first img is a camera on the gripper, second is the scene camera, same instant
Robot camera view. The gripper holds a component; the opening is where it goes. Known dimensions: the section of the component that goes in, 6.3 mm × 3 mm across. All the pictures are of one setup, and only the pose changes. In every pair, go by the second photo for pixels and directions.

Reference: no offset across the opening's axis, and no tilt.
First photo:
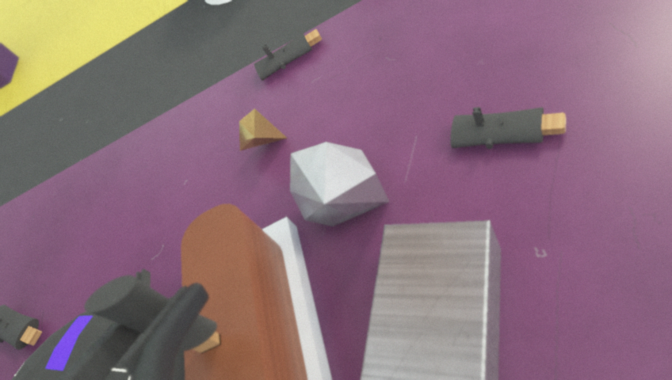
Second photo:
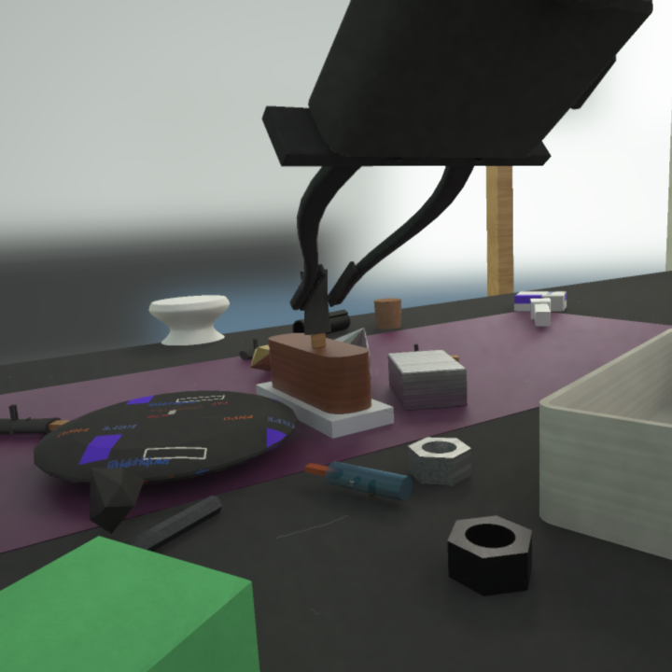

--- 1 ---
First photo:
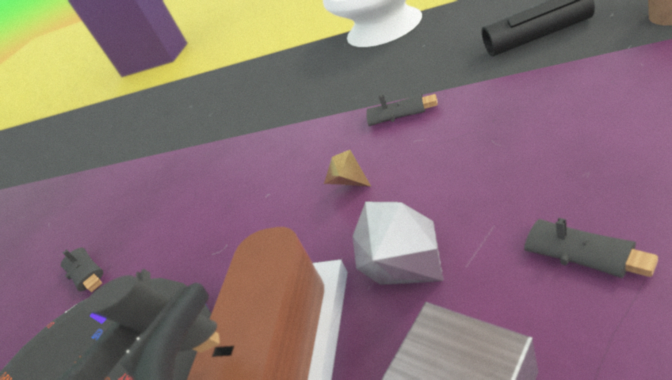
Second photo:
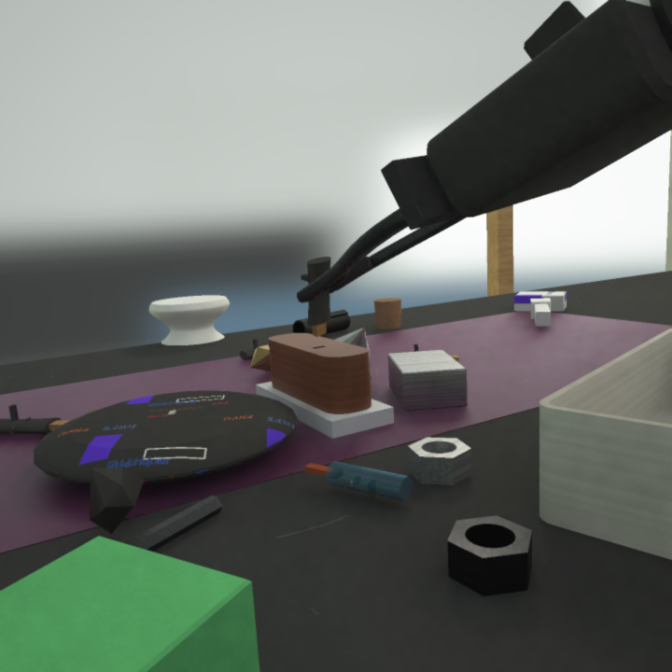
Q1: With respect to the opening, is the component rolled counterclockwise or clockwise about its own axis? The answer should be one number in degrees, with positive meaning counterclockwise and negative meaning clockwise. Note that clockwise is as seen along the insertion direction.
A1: 18
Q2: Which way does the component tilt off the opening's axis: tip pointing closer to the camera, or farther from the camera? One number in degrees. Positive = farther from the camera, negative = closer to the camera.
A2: 14
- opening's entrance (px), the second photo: (318, 347)
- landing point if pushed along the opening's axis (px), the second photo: (320, 347)
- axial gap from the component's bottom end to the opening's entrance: 6.3 mm
